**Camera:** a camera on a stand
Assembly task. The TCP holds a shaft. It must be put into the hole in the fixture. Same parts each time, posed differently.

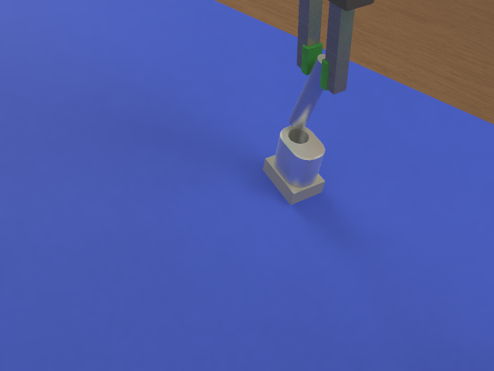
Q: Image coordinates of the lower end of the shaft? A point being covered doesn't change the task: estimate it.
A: (297, 122)
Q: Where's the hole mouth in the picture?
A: (298, 136)

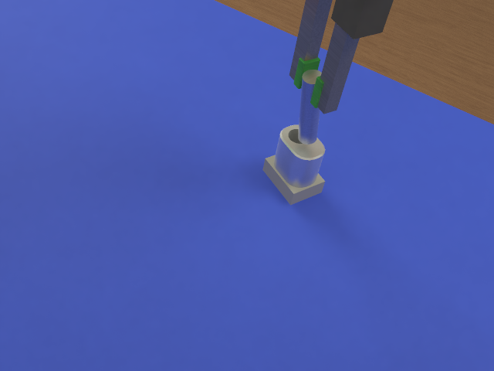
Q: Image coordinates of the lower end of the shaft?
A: (307, 137)
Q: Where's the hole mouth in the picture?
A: (298, 136)

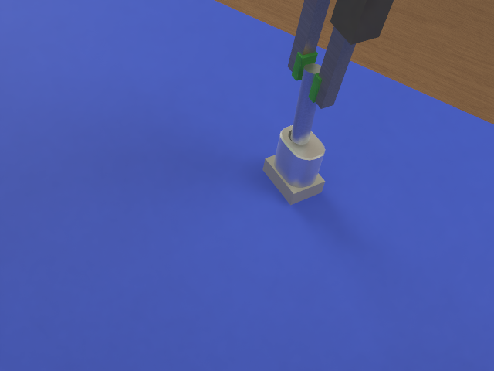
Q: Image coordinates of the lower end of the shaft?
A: (299, 138)
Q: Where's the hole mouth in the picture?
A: (298, 136)

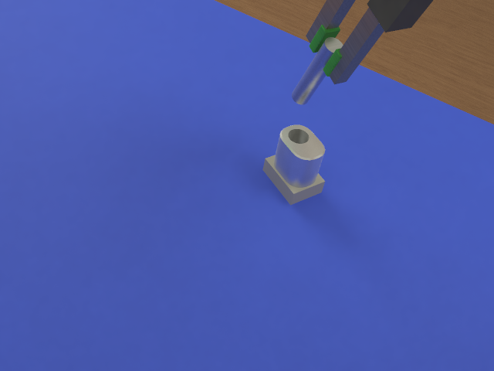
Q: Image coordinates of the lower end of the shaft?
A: (300, 97)
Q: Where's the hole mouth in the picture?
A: (298, 136)

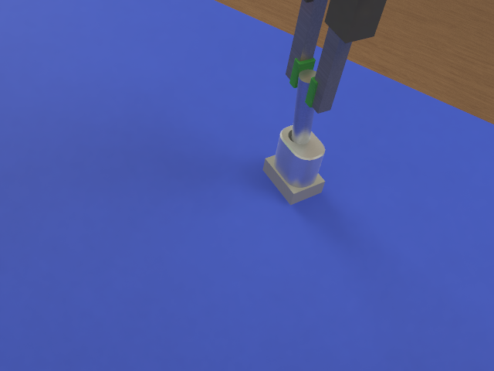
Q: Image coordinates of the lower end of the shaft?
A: (300, 137)
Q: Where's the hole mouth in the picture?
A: (298, 136)
